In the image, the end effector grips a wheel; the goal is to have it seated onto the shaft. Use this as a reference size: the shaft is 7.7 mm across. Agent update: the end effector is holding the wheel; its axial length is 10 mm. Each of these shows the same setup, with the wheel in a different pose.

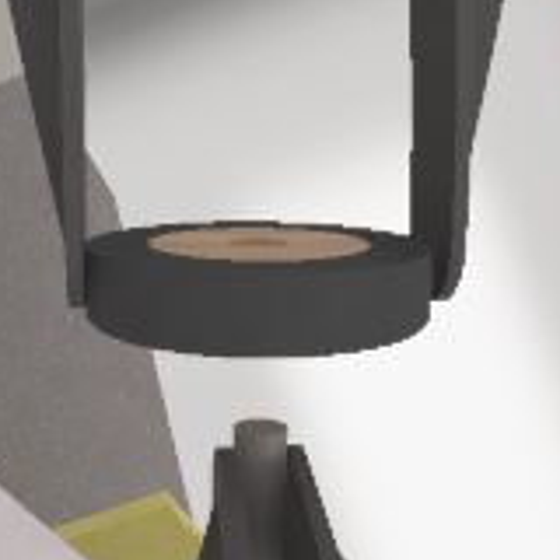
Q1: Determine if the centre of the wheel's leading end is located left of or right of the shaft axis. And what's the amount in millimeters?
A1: 0.7 mm left
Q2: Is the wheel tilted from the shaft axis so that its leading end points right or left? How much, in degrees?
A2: 0°
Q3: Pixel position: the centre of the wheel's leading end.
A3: [257, 316]
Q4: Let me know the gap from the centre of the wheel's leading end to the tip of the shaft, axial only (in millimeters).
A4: 14.6

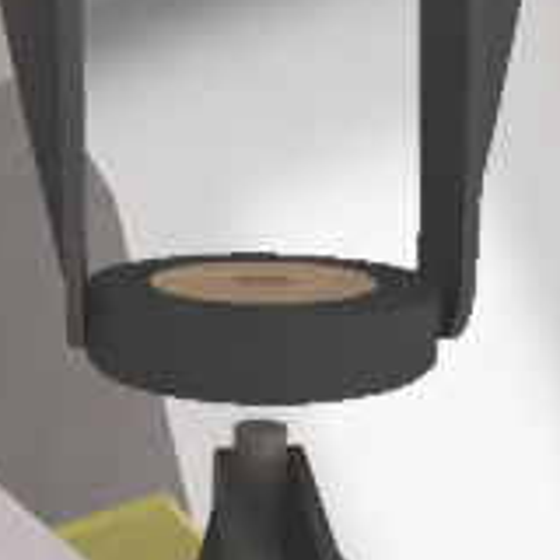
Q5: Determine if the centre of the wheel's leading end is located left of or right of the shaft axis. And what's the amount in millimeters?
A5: 0.0 mm
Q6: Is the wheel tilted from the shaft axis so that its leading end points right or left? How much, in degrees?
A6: 0°
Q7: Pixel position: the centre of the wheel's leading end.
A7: [262, 355]
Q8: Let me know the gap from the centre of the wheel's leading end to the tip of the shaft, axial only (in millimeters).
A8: 10.2
